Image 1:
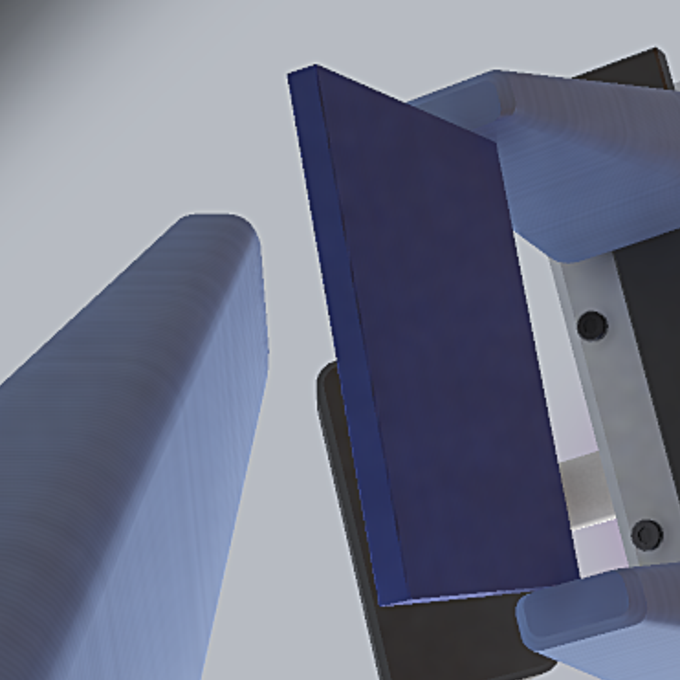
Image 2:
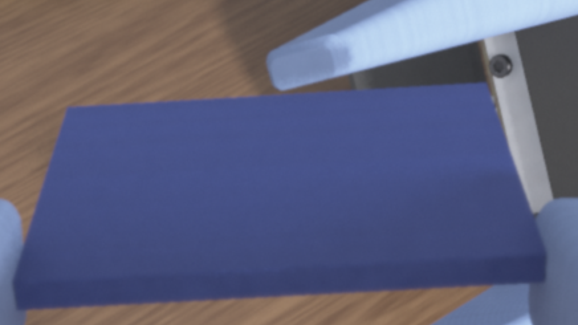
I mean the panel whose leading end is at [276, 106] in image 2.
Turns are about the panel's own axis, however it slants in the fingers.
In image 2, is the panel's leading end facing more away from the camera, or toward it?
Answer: away
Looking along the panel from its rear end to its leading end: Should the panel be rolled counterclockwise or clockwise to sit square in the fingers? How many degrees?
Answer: clockwise, 4°
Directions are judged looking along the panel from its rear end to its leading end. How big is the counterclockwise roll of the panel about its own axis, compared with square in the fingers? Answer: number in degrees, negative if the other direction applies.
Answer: 4
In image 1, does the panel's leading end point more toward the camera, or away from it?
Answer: toward
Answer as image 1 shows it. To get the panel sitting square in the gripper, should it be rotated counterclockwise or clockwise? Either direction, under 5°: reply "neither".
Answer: neither
